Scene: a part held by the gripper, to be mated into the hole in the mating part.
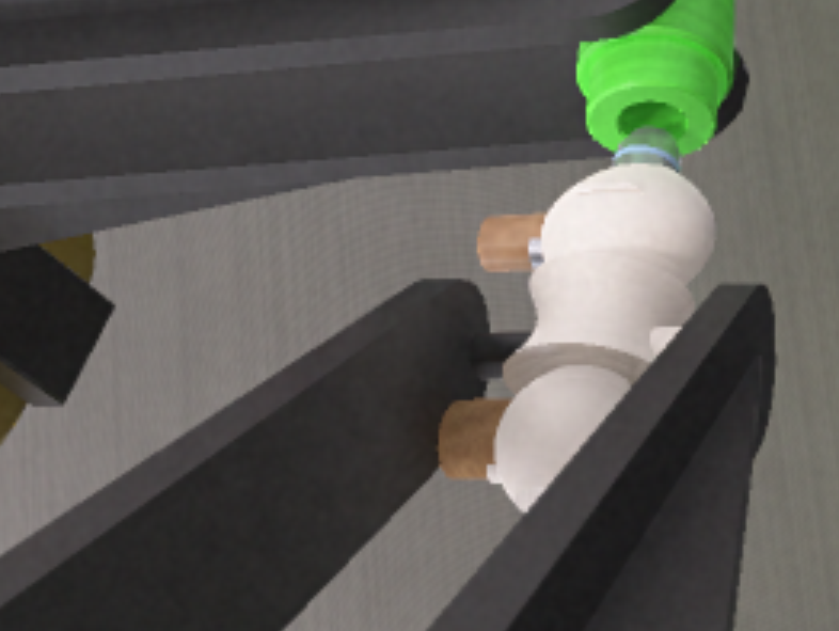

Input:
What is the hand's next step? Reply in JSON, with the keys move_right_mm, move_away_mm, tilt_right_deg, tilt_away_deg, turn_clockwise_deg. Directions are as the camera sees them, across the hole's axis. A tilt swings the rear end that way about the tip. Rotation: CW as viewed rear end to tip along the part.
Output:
{"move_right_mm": -0.3, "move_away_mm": -1.5, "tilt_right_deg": 8, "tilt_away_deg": -3, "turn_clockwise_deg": 0}

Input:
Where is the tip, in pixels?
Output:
(653, 140)

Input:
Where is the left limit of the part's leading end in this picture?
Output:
(631, 136)

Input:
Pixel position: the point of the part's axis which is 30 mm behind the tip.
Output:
(586, 397)

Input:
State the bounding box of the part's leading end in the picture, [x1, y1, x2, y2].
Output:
[631, 126, 675, 153]

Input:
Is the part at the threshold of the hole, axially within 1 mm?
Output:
yes

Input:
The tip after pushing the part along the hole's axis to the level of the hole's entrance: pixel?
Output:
(654, 132)

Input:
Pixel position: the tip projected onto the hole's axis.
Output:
(651, 131)

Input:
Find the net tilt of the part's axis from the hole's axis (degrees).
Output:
9°
